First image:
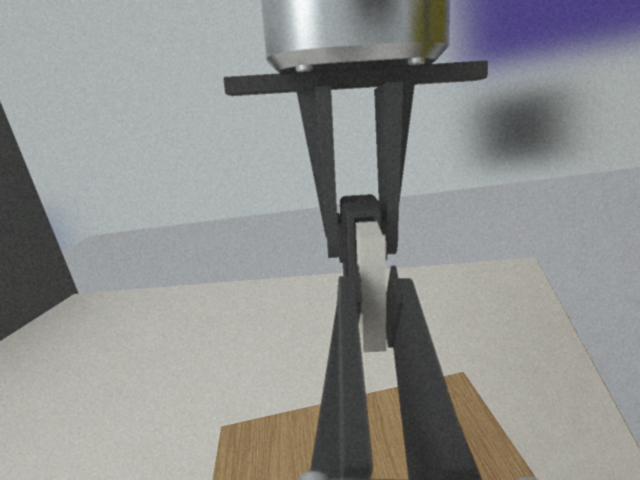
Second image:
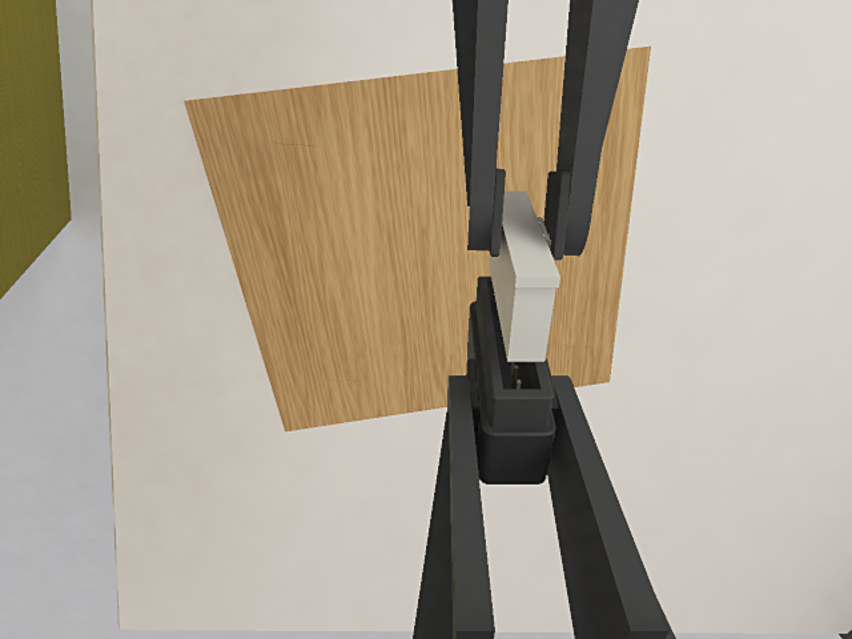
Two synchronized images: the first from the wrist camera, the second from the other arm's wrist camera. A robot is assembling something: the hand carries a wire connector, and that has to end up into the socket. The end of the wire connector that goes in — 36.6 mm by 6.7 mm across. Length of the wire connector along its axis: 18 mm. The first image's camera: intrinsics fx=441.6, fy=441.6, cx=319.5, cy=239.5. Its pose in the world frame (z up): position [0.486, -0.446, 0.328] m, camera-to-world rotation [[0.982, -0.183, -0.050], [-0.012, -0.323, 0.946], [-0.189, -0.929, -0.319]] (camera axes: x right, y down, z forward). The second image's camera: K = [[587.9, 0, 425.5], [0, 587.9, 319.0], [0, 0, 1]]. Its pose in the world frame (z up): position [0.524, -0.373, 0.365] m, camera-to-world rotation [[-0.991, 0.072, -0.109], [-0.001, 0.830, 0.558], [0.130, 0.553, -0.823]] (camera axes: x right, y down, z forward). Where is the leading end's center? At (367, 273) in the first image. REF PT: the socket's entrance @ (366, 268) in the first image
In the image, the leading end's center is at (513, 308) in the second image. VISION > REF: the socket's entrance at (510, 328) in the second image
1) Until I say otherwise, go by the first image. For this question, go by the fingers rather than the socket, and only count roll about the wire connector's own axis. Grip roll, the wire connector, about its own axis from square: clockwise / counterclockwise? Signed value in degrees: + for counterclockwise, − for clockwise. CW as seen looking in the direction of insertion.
5
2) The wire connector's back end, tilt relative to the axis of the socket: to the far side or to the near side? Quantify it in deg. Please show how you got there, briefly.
If it were straight, the wire connector would be seen about 21° from end-on
It's seen about 25° from end-on
Its back end leans 25 - 21 = 4° to the far side, so its leading end points to the near side
=> 4 degrees to the far side
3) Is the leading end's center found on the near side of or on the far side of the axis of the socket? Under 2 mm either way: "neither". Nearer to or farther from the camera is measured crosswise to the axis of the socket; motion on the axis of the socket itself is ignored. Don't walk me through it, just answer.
neither
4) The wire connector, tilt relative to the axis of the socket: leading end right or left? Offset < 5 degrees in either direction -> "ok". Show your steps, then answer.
Leading end at (367, 273)
10 mm back along its center line: (370, 286)
If it were straight, that would be at (371, 284)
The difference has a component of 1.0 px left
At about 3.15 px/mm, that's 1.0 / 3.15 = 0.3 mm
Its back end leans asin(0.3 / 10) = 2° that way, so its leading end points right
=> ok
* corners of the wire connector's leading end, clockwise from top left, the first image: (356, 222), (376, 221), (378, 320), (359, 321)
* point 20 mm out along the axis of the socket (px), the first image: (373, 289)
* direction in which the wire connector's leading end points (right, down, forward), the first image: [0.00, -0.33, 0.94]
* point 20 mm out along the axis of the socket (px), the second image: (520, 246)
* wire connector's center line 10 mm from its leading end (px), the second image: (518, 265)
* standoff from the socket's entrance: 5.2 mm
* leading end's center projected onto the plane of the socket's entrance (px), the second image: (511, 328)
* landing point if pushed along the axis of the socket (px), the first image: (366, 268)
